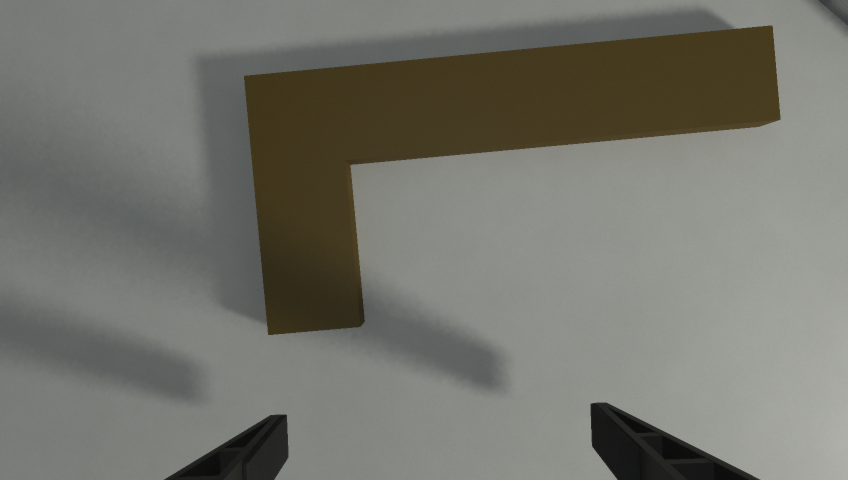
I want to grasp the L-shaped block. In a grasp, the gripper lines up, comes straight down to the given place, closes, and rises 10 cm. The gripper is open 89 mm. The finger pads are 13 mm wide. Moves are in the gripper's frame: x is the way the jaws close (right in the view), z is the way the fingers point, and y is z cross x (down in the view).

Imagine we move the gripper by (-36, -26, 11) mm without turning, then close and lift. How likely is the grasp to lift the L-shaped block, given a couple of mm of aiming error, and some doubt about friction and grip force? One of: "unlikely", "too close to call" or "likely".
too close to call

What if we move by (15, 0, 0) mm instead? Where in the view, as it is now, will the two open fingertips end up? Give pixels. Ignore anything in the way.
(338, 433) and (641, 422)
